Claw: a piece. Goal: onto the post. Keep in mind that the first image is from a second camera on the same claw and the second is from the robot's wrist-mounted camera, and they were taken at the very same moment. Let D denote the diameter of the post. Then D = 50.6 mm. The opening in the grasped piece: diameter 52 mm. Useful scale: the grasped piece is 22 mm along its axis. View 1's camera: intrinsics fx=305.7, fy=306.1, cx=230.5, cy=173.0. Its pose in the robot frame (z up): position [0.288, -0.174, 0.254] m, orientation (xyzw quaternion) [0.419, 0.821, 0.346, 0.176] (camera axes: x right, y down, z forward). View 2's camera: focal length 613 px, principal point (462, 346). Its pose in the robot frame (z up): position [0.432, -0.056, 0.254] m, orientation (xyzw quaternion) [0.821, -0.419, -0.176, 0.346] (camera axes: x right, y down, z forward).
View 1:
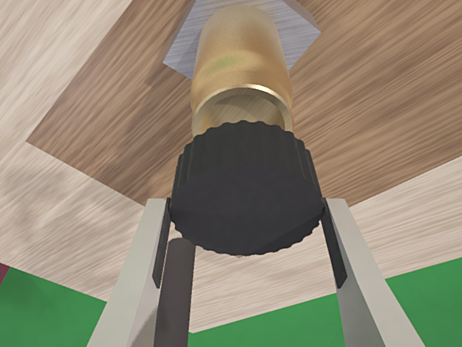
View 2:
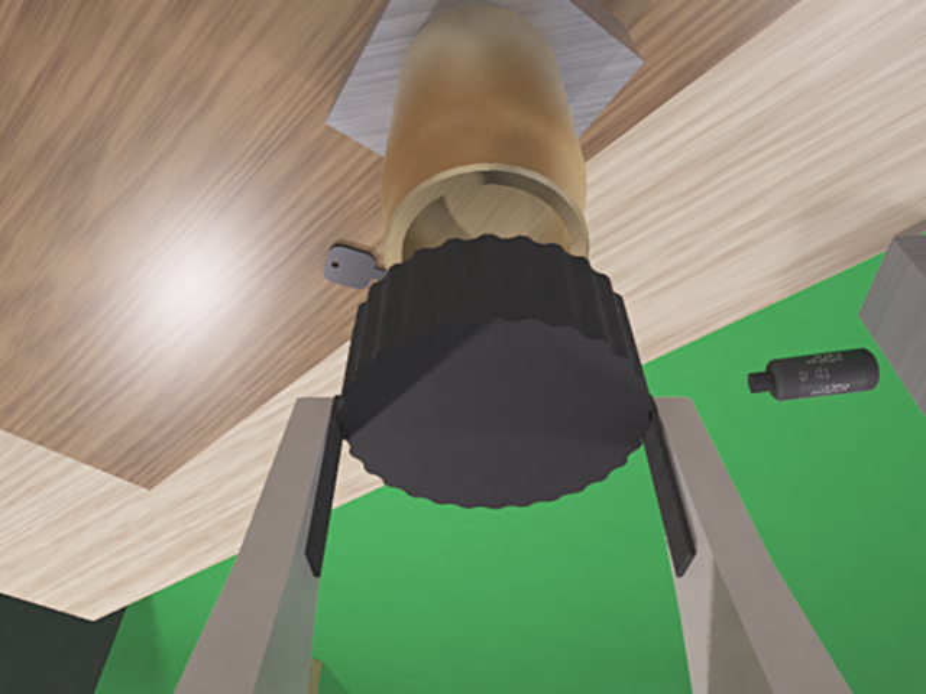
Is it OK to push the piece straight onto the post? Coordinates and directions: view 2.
Yes. It's lined up and straight, so slide it straight on.

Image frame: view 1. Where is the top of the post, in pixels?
(242, 131)

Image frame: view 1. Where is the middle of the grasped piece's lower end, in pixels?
(244, 175)

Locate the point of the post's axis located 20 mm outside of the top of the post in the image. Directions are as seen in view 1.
(244, 159)

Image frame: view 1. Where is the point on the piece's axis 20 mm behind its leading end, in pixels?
(246, 213)

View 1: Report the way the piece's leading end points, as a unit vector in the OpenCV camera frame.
[0.00, -0.72, 0.70]

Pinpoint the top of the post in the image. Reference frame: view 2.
(486, 259)

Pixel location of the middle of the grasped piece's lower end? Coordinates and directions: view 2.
(490, 347)

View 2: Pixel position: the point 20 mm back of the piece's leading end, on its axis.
(493, 423)

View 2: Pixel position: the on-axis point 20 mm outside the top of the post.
(488, 314)

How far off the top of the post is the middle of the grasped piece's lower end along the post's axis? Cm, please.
3.0 cm

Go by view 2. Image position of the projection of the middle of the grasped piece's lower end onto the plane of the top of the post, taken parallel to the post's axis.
(486, 259)

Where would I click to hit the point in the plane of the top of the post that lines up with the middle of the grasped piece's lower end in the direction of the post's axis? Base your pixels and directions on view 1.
(242, 131)
